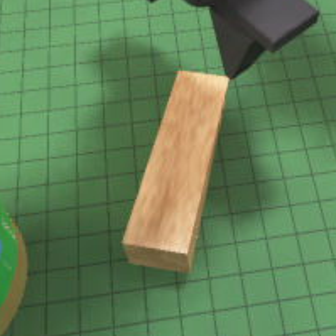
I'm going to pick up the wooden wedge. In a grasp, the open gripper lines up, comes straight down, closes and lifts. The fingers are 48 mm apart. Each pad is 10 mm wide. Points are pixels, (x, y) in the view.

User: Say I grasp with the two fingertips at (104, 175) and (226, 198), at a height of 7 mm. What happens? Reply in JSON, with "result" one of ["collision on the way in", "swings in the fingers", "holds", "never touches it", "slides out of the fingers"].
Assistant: {"result": "holds"}
